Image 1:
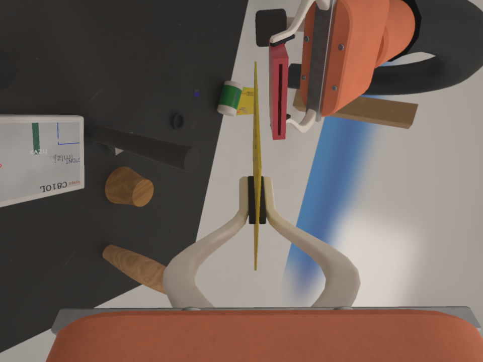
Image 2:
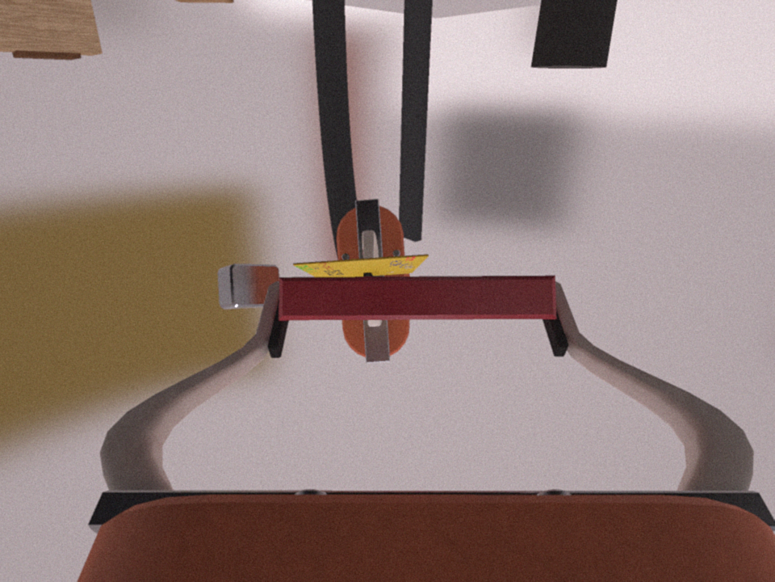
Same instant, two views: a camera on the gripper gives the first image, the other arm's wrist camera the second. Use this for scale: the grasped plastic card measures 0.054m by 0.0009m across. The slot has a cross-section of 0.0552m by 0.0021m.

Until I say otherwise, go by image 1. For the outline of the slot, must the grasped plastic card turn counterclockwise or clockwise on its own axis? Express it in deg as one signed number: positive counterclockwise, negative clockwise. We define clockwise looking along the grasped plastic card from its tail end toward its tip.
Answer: +4
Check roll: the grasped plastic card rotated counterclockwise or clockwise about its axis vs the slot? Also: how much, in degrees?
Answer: 4° clockwise
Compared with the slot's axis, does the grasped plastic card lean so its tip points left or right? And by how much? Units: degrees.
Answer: 1° right
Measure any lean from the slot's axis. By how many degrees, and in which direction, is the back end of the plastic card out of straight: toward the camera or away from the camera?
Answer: 2°, toward the camera
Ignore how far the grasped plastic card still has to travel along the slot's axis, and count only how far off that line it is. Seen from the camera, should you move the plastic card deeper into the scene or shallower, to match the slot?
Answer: Deeper
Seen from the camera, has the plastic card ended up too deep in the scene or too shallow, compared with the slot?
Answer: Too shallow
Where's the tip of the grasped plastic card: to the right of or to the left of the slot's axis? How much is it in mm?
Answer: 16.4 mm left
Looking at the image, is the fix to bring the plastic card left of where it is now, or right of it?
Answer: The fix is to bring it right.
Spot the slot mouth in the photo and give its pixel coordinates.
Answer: (279, 103)
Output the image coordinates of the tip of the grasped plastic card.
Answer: (254, 109)
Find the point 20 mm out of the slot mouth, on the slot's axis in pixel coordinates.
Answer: (282, 118)
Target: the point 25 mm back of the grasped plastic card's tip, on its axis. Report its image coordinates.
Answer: (254, 133)
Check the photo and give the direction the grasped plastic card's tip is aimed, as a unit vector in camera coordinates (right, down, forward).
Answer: [0.02, -0.67, 0.74]
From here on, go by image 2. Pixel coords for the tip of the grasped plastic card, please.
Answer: (361, 259)
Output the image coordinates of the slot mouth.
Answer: (410, 303)
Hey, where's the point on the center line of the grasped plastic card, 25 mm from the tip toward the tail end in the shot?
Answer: (362, 265)
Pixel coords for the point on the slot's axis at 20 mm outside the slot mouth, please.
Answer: (408, 305)
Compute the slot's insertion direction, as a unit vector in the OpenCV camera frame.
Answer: [-0.02, -0.06, -1.00]
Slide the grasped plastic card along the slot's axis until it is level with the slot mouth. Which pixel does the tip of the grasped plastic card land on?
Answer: (352, 244)
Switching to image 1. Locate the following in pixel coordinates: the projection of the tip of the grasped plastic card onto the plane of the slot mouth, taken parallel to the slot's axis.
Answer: (252, 80)
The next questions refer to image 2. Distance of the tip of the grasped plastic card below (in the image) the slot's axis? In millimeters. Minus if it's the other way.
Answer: -18.5
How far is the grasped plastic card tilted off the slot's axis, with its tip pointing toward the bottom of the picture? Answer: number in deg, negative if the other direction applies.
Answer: +1
